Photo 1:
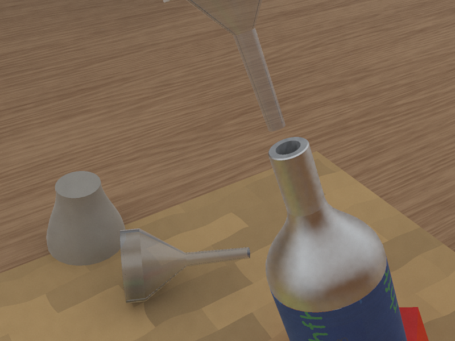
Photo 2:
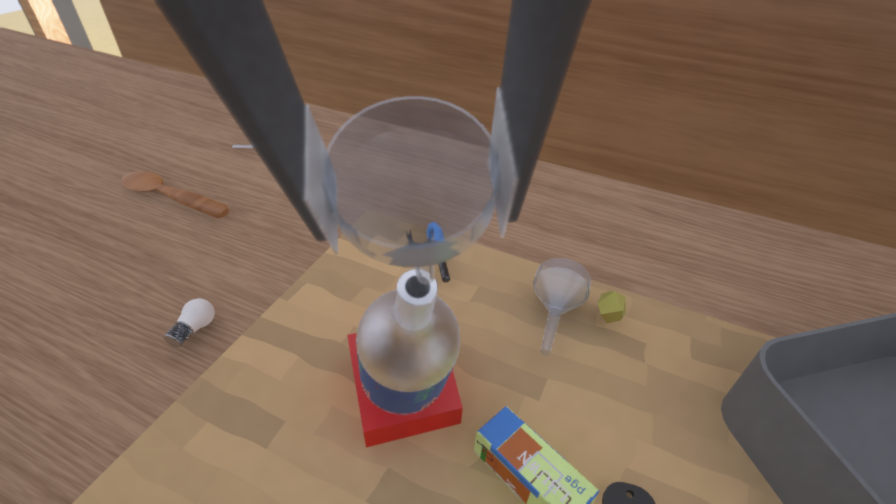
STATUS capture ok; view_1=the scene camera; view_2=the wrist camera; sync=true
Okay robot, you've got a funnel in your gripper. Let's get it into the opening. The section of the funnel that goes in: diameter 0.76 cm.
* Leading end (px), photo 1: [277, 127]
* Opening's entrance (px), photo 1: [288, 147]
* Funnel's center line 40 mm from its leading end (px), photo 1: [238, 15]
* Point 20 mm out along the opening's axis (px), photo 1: [272, 97]
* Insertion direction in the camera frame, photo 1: [0.31, 0.82, 0.48]
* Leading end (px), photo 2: [425, 276]
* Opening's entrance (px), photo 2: [417, 286]
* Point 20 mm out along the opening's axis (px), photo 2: [422, 260]
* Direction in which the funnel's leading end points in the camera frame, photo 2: [0.00, 0.39, 0.92]
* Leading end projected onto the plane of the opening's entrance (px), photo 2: [423, 287]
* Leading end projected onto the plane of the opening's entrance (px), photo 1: [284, 150]
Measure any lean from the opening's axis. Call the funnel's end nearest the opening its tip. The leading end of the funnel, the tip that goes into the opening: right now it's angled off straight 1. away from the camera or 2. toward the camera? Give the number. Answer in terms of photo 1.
2
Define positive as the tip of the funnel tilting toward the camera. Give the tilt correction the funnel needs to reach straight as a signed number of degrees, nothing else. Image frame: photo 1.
-10
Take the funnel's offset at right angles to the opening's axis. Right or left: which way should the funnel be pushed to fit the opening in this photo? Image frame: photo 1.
It should be pushed to the right.
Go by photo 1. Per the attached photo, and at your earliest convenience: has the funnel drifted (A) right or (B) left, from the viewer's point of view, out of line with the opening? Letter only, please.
B
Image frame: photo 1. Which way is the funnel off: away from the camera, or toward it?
toward
